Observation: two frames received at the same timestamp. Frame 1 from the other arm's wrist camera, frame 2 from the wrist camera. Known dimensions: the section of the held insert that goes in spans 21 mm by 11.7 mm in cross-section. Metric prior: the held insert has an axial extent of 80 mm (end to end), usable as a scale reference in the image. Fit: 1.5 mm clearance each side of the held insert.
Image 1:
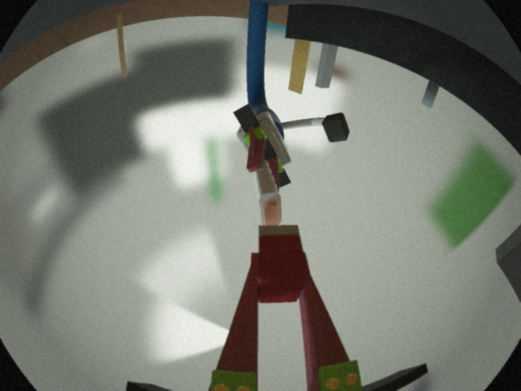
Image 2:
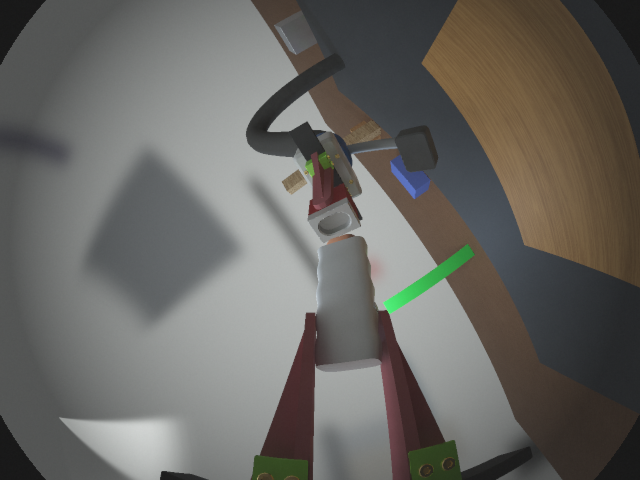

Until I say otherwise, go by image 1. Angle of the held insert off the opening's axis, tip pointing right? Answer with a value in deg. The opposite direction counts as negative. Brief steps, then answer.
Tip at [272, 216]
50 mm back along its center line: [264, 184]
If it were straight, that would be at [269, 181]
The difference has a component of 5.4 px left
At about 1.06 px/mm, that's 5.4 / 1.06 = 5.1 mm
Its tail end leans asin(5.1 / 50) = 6° that way, so its tip points right
=> 6

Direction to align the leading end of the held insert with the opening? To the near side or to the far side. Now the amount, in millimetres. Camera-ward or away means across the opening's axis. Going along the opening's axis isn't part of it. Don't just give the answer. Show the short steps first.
Image 1: tip at [272, 216], opening at [276, 242]
Image 2: tip at [342, 242], opening at [334, 224]
Let g be the gap along the axis, d the offset away from image 1's camera, and s the offset to the right in image 1
s ≈ -1.6 mm
In image 1 it looks 18.9 mm out along the axis: 0.76 g - 0.65 d - 0.01 s = 18.9
In image 2 it looks 3.9 mm across the axis (right is positive): -0.95 d - 0.3 s = 3.9
Solving: g = 21.8 mm, d = -3.6 mm
=> Far side, 3.6 mm

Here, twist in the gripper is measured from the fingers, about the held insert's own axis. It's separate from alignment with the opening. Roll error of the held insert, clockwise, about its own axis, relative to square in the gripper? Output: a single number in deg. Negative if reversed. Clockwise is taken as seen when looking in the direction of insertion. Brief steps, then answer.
Across its tip, its midline runs from [264, 217] to [279, 215]
Square in the fingers, that would run from [265, 219] to [279, 213]
So it's rolled about 23° counterclockwise
=> -23

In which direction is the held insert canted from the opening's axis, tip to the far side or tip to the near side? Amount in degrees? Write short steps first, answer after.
Tip at [272, 216]
50 mm back along its center line: [264, 184]
If it were straight, that would be at [269, 181]
The difference has a component of 2.5 px to the far side
At about 0.91 px/mm, that's 2.5 / 0.91 = 2.7 mm
Its tail end leans asin(2.7 / 50) = 3° that way, so its tip points to the near side
=> Near side, 3 degrees

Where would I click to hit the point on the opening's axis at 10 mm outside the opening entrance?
[275, 231]

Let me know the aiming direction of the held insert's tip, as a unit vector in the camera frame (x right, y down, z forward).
[0.10, 0.51, -0.85]

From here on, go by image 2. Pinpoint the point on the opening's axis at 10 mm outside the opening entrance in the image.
[335, 231]

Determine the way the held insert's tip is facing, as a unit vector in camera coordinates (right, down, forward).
[0.02, -0.68, 0.73]

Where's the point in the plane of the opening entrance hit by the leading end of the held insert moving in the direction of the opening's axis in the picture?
[340, 224]

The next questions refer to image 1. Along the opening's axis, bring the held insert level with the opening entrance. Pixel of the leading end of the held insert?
[274, 239]
